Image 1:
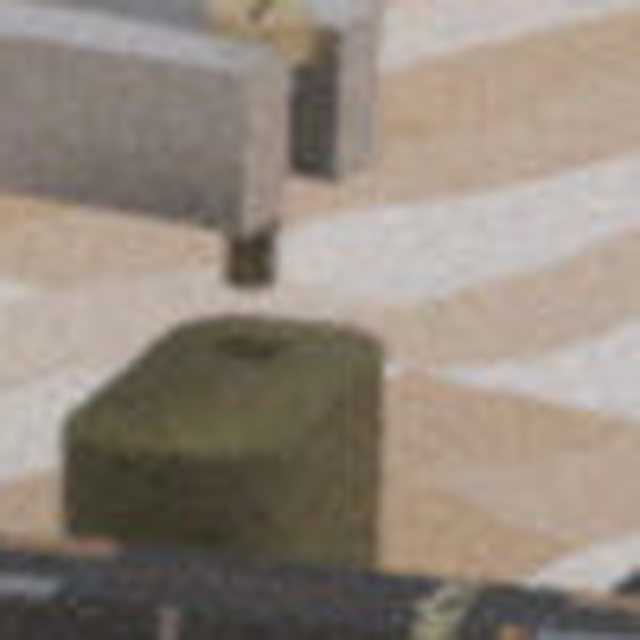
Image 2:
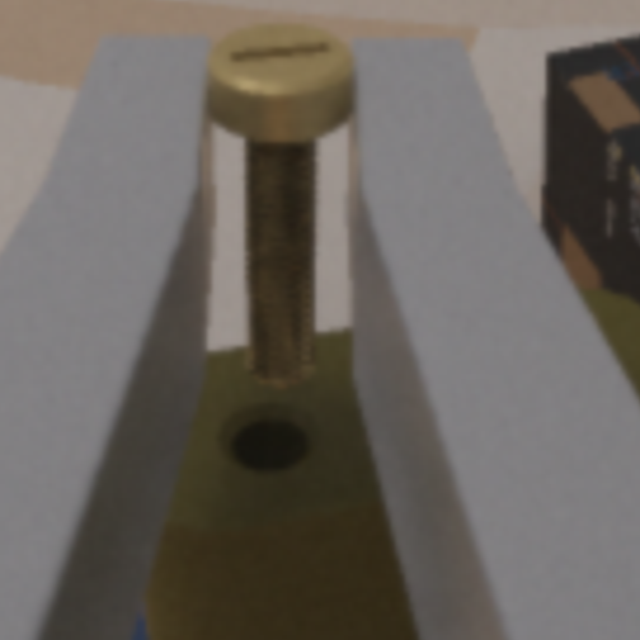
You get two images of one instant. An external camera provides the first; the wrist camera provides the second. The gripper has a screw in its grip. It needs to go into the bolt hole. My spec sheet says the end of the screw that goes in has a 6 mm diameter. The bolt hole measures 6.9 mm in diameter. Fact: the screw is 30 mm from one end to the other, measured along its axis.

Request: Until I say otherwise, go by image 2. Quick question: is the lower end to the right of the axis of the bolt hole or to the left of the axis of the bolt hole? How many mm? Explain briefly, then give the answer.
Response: Lower end at (280, 366), bolt hole at (269, 436)
Gap along the axis ≈ 7.3 mm
Pushed straight in, it lands at (285, 429)
Its miss has a component of 16.7 px to the right
Scale that way ≈ 11.42 px/mm
Offset = 16.7 / 11.42 = 1.5 mm
So: right, 1.5 mm

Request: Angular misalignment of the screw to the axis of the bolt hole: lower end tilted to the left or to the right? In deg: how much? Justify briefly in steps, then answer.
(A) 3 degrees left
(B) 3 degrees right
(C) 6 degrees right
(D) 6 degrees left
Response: Lower end at (280, 366)
30 mm back along its center line: (280, 52)
If it were straight, that would be at (260, 63)
The difference has a component of 21.3 px to the right
At about 13.03 px/mm, that's 21.3 / 13.03 = 1.6 mm
Its top leans asin(1.6 / 30) = 3° that way, so its lower end points to the left
So: A

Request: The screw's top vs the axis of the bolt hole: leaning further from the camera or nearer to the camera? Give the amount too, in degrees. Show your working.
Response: If it were straight, the screw would be seen about 50° from end-on
It's seen about 53° from end-on
Its top leans 53 - 50 = 3° further from the camera, so its lower end points nearer to the camera
So: further, 3 degrees
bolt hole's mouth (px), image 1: (248, 345)
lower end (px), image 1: (249, 283)
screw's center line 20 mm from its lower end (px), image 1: (257, 101)
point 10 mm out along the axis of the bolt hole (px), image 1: (249, 254)
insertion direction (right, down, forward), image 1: [0.01, 0.98, 0.21]
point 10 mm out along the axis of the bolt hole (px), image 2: (262, 348)
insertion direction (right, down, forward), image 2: [0.05, 0.89, 0.45]
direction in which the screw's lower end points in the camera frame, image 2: [0.00, 0.91, 0.40]
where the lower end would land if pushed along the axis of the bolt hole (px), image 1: (248, 350)

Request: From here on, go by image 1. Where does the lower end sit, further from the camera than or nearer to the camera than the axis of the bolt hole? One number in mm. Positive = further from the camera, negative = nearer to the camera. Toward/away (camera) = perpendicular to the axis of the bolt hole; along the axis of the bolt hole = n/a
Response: -1.6

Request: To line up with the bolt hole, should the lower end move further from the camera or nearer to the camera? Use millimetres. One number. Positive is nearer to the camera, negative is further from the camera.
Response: -1.6
